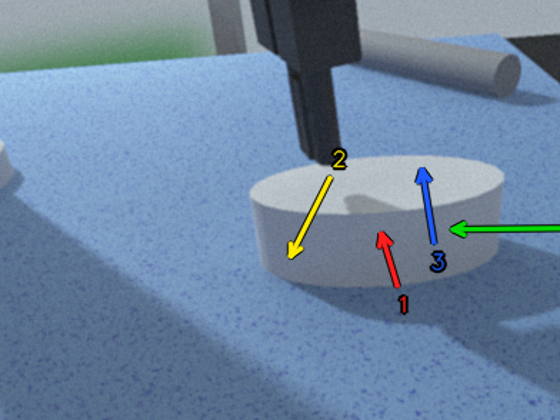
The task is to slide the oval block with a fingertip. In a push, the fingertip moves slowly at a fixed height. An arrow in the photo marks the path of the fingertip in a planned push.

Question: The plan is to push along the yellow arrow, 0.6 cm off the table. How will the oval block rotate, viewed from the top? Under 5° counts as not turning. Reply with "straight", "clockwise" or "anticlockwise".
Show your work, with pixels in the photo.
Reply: The push goes from [330, 177] to [290, 256].
In the photo, it goes mostly down.
The center of mass is at [376, 218]. Projected to the push's height, it's at [377, 239].
The push's line passes left of the center of mass.
Pushing down, left of the center of mass, turns it counterclockwise.
Answer: anticlockwise
